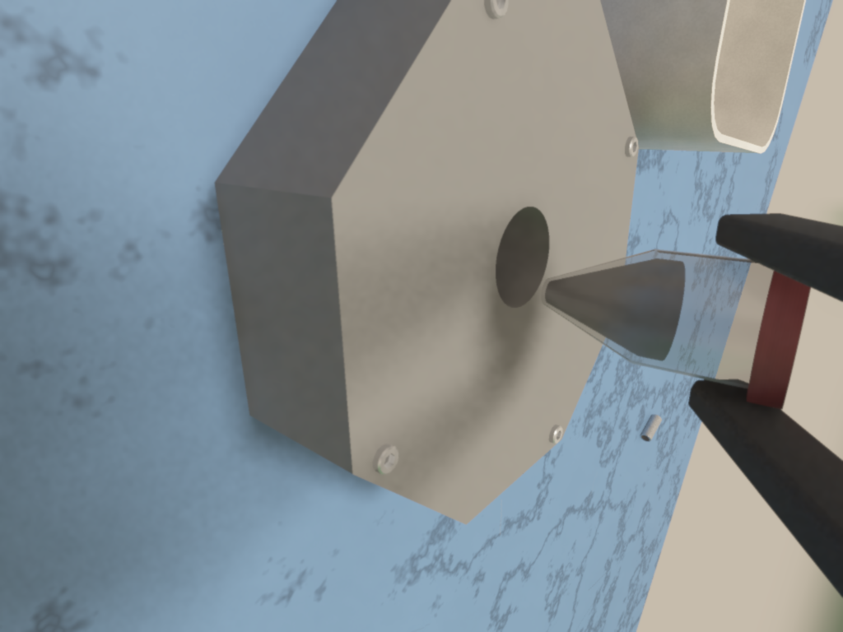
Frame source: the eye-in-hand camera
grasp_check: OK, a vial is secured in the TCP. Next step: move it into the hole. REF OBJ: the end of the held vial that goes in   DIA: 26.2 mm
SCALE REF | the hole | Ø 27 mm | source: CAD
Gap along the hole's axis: 10.7 mm

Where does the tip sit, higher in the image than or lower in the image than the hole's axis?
Lower

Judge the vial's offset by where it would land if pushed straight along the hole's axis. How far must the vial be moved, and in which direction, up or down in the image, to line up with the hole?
7.2 mm up
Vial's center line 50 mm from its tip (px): [780, 329]
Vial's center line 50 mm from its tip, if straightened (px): [776, 340]
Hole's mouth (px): [524, 258]
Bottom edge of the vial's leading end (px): [544, 304]
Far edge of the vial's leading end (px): [551, 292]
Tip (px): [546, 291]
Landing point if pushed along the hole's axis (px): [510, 283]

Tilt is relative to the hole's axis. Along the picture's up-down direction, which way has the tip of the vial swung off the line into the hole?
Downward

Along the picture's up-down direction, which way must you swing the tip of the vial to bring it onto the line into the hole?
Upward
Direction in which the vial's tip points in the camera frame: [-0.82, -0.19, 0.54]

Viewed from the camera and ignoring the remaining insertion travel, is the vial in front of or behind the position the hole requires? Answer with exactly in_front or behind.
in_front

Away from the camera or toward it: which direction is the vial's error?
Toward the camera.

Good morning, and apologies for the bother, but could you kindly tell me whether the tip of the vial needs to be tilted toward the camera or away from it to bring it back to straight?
Away

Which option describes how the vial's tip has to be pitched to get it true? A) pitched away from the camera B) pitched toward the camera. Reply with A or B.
A
